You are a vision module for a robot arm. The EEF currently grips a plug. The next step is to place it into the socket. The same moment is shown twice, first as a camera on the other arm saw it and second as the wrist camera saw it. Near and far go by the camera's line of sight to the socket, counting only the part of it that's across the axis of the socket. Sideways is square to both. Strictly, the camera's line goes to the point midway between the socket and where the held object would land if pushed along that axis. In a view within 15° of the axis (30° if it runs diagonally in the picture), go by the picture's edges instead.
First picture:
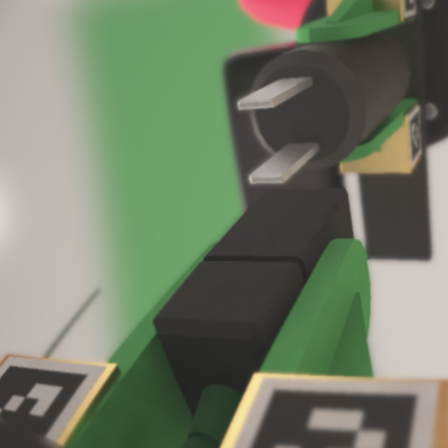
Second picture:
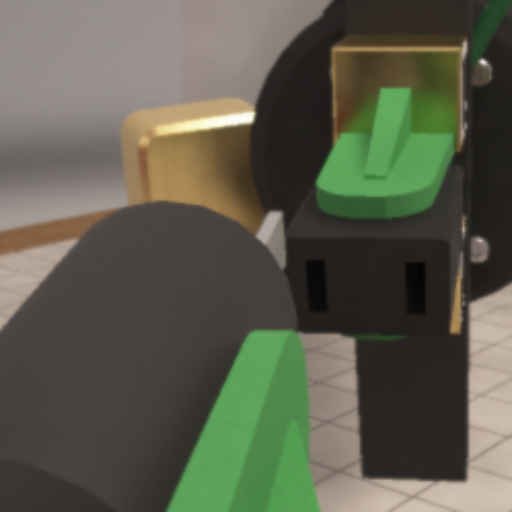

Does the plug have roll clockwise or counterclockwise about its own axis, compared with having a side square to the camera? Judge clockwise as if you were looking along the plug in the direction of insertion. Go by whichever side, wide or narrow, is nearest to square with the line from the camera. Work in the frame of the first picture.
counterclockwise
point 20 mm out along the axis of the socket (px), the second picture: (340, 363)
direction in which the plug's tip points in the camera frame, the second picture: [0.01, -0.50, 0.87]
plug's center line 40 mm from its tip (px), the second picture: (114, 431)

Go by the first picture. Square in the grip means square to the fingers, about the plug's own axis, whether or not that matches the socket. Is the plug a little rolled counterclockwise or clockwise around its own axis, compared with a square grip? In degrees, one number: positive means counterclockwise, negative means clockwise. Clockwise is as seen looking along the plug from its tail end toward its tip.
0
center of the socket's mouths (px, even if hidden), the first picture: (314, 253)
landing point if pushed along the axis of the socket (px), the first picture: (233, 165)
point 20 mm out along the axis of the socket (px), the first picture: (349, 198)
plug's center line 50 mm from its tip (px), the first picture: (351, 81)
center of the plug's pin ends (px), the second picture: (224, 236)

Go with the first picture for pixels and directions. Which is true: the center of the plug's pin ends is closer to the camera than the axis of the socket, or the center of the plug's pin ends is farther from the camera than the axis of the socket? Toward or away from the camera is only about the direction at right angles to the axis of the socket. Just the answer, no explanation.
closer

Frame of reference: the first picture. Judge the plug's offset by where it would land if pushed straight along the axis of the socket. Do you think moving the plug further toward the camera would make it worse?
Yes
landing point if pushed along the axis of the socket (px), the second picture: (246, 207)

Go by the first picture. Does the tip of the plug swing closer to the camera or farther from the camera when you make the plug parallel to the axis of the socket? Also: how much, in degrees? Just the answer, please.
farther, 1°

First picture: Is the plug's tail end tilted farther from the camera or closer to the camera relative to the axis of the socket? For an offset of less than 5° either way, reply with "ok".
ok
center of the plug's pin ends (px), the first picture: (259, 142)
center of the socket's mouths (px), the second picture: (365, 287)
